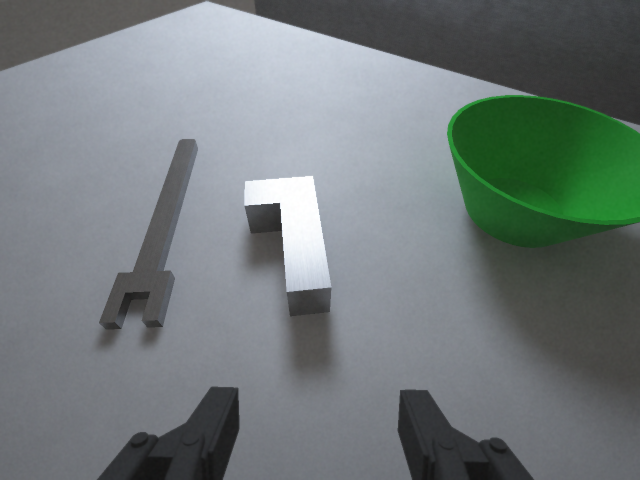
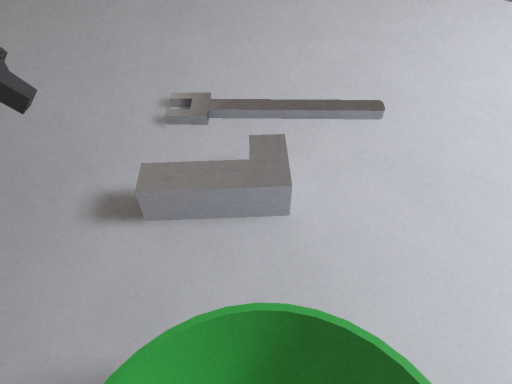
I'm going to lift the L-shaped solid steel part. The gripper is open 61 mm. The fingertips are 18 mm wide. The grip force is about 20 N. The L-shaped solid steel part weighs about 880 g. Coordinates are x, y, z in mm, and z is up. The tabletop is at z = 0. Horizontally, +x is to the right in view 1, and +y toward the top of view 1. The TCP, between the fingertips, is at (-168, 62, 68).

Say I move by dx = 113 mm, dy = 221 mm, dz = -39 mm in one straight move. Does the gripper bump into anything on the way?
Yes
